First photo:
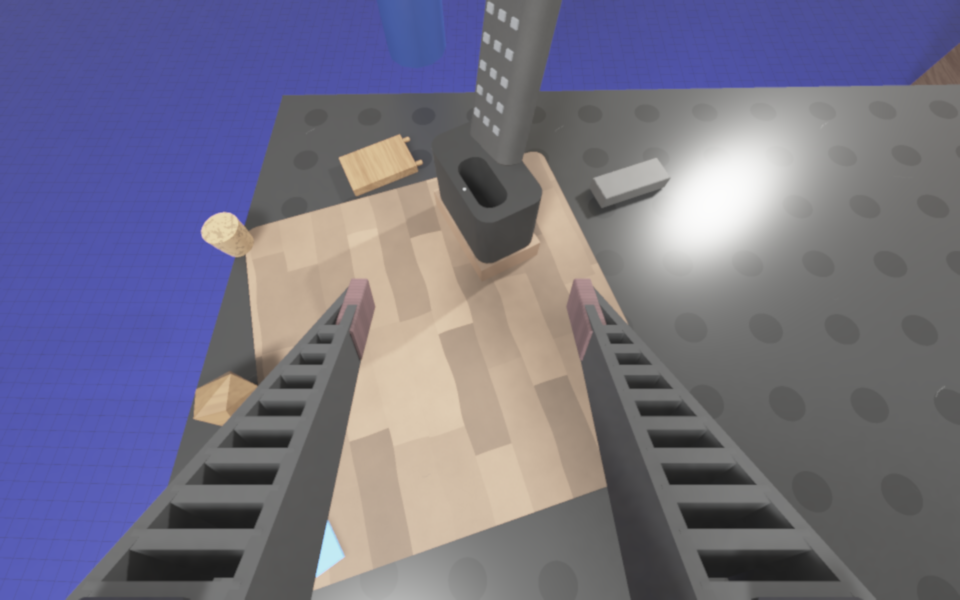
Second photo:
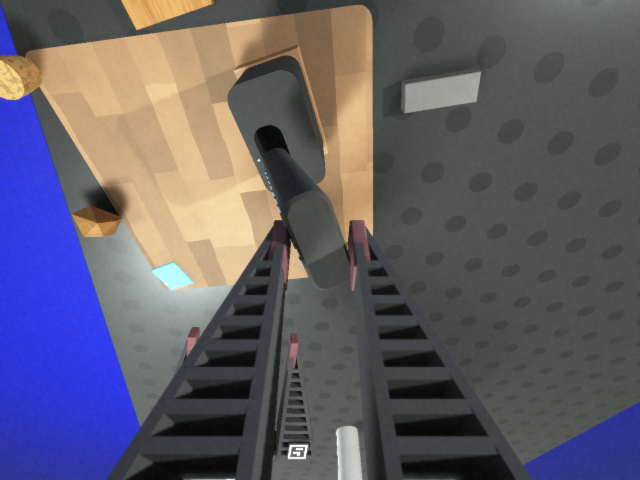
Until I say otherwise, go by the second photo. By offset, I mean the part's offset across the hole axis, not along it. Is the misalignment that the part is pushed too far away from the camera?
Yes
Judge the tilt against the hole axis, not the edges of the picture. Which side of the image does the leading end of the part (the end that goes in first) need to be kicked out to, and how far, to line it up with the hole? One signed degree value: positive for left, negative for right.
-8°
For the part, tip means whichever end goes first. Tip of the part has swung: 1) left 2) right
1
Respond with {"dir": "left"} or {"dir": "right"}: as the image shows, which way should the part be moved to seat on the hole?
{"dir": "left"}
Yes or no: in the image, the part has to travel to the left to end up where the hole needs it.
Yes
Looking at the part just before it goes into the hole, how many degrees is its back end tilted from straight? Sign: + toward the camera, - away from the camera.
+17°
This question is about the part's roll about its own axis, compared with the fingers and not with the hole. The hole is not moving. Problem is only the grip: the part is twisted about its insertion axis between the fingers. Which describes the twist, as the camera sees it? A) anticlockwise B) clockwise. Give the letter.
A
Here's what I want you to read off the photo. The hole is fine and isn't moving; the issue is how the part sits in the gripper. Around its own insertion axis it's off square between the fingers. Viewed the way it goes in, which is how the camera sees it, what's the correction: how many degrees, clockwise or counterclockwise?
19 degrees clockwise
